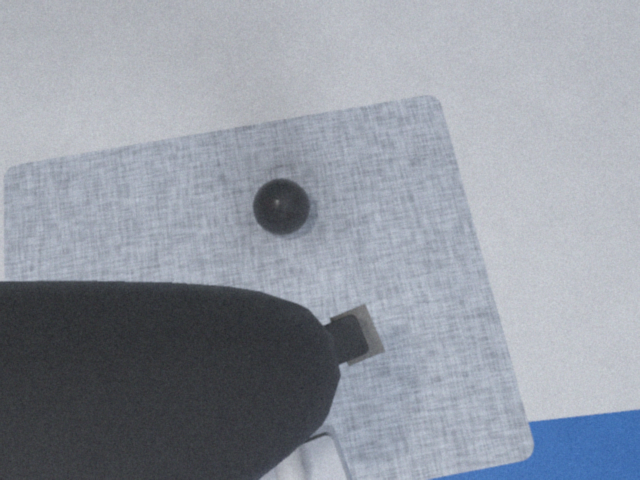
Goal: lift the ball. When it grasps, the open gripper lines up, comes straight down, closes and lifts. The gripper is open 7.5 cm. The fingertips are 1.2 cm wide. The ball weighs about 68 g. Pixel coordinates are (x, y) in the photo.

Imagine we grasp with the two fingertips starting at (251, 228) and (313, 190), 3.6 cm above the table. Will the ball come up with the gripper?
Yes
